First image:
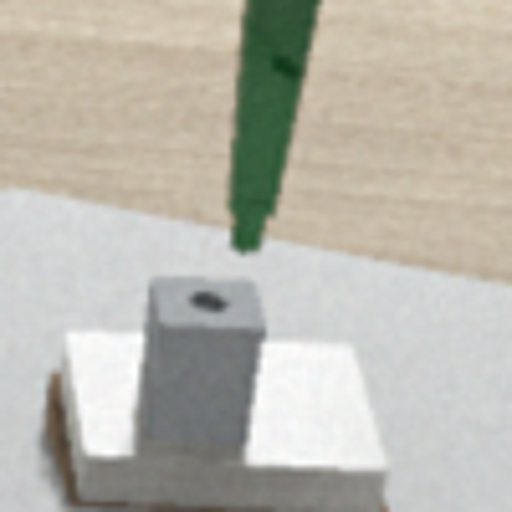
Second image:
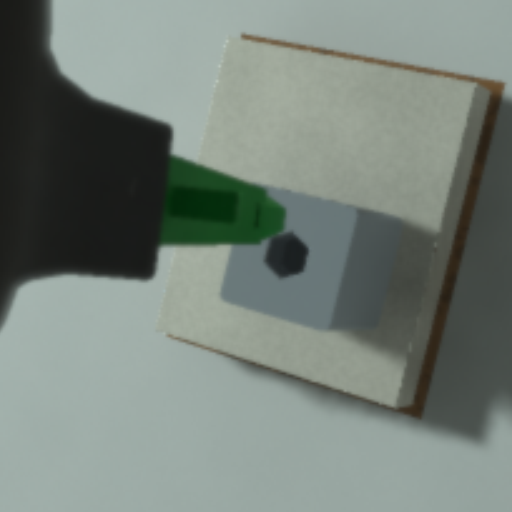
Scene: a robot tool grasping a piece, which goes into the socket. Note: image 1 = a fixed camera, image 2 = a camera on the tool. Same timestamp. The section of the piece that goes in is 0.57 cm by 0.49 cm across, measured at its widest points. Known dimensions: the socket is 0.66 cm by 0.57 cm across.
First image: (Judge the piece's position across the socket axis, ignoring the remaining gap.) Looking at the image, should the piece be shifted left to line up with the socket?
Yes

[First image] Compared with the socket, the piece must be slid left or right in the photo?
Left

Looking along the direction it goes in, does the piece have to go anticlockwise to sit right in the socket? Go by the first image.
No

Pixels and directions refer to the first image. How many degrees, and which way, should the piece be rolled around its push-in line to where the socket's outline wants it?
8° clockwise.
